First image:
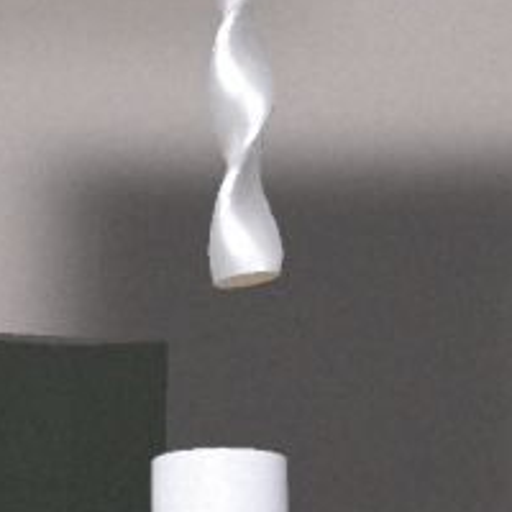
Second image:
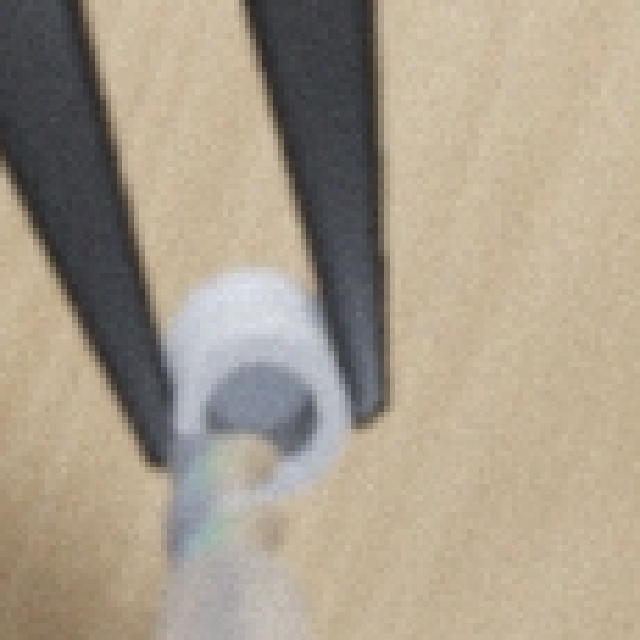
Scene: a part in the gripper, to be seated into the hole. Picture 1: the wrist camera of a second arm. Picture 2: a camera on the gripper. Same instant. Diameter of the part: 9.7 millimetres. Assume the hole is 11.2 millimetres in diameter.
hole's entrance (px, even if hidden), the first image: (219, 461)
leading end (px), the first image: (246, 279)
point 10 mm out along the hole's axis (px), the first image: (219, 385)
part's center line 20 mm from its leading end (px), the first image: (243, 143)
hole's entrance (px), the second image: (261, 417)
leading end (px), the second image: (223, 459)
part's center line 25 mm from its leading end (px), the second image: (227, 525)
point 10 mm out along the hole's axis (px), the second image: (264, 438)
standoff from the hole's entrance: 23.7 mm
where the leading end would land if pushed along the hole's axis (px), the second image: (220, 408)
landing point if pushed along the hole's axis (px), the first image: (249, 458)
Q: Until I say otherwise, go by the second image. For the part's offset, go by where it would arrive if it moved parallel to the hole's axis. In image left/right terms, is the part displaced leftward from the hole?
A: Yes
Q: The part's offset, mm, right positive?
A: -3.9 mm
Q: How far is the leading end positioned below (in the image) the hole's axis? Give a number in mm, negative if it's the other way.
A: -1.0
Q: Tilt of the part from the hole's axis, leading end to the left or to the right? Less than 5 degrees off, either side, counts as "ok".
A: ok
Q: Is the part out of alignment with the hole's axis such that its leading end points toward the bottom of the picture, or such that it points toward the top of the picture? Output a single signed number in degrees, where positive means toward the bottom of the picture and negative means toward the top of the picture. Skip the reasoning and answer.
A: 0
